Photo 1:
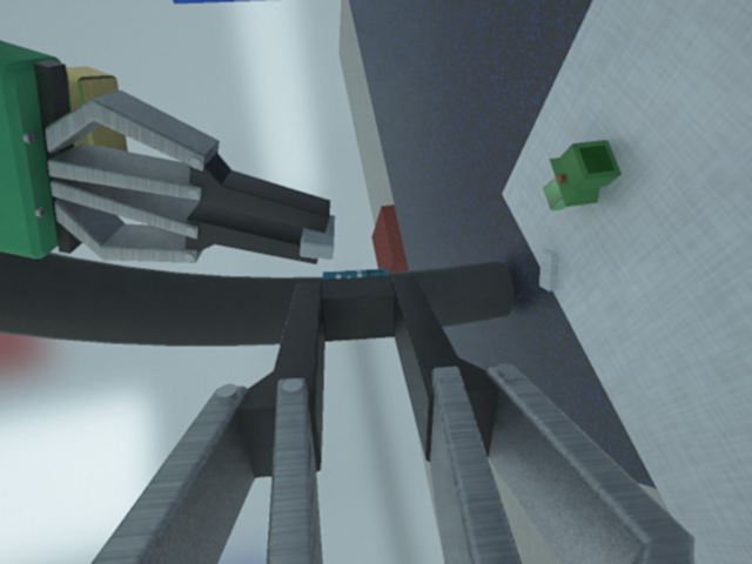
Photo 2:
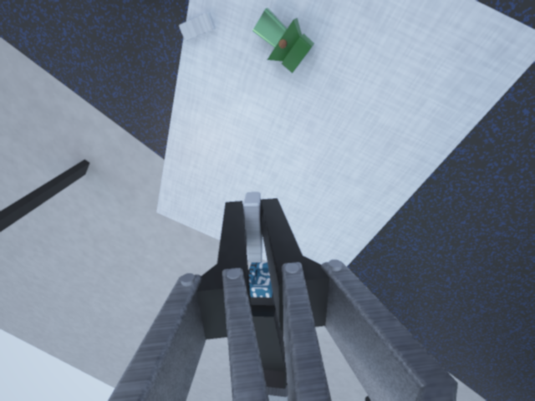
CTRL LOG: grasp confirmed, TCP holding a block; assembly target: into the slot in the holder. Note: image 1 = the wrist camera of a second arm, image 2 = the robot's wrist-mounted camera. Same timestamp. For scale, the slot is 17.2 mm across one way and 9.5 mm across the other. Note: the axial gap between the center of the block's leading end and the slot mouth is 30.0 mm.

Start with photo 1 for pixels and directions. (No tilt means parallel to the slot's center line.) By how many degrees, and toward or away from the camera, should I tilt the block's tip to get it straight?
8 degrees, toward the camera.
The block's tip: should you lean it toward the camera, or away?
toward
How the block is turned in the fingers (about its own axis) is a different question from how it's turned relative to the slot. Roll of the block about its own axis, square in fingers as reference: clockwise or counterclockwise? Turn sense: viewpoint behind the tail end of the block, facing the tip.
clockwise
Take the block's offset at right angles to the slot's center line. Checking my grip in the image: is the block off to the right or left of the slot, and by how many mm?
Left, 17.4 mm
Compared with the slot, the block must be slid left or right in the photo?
Right
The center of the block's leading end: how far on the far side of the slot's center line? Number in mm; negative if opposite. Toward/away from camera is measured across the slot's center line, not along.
-6.3
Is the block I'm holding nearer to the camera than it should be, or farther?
It's nearer than it should be.
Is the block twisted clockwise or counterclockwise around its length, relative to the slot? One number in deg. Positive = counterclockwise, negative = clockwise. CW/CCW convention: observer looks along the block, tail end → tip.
10
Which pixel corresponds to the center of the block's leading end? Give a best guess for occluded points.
(316, 251)
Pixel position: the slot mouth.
(355, 290)
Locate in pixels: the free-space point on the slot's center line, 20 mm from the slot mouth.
(353, 271)
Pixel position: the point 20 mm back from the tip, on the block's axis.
(318, 233)
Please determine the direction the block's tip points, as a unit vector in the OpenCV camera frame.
[0.06, 0.56, -0.83]
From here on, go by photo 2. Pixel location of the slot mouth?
(259, 274)
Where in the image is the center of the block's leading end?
(255, 254)
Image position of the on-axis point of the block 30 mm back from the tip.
(252, 209)
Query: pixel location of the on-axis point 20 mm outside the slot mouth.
(254, 251)
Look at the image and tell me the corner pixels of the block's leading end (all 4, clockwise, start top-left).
(251, 247), (261, 247), (260, 262), (249, 262)
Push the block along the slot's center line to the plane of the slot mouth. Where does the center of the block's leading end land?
(264, 293)
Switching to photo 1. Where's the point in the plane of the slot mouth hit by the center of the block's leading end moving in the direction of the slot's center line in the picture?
(314, 277)
